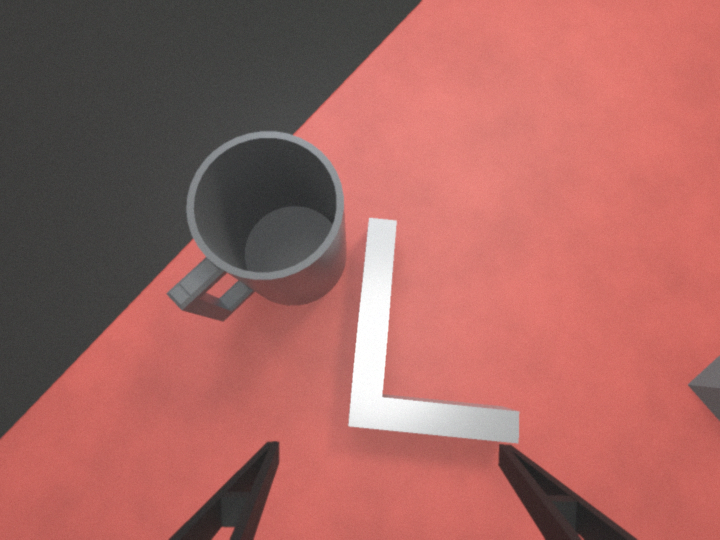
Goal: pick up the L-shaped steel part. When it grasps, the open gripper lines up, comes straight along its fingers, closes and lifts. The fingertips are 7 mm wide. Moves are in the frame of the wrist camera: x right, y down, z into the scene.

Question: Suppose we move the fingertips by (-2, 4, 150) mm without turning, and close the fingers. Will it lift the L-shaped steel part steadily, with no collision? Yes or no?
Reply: Yes
